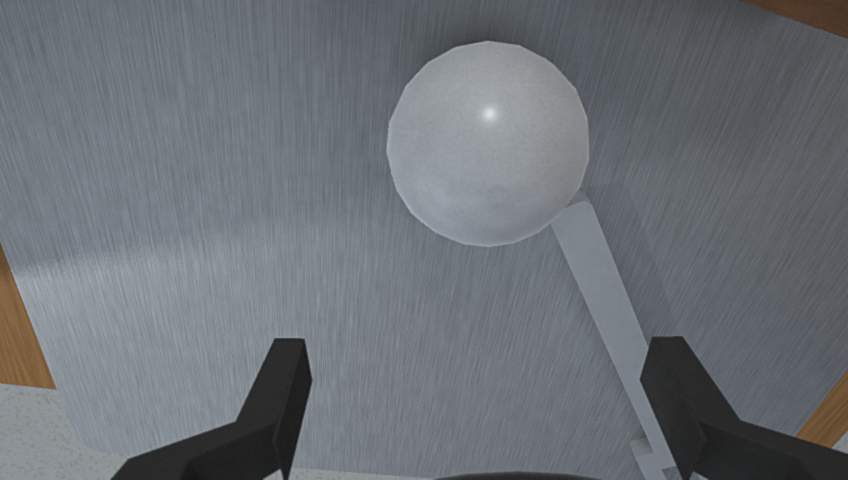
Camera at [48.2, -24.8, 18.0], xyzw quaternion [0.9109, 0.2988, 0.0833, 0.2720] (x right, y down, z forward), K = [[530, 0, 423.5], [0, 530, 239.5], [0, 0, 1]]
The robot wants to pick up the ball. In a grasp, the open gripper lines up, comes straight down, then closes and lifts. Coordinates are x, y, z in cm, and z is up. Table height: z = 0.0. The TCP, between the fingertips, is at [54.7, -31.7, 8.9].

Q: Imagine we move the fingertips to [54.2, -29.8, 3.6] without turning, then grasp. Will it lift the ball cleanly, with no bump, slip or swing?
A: Yes.

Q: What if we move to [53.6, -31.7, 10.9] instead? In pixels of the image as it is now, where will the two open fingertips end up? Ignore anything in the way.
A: [242, 408] and [641, 407]

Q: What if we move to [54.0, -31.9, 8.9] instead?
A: [278, 351] and [617, 349]

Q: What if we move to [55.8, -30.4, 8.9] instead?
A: [377, 348] and [721, 347]

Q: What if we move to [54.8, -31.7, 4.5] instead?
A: [339, 259] and [600, 257]
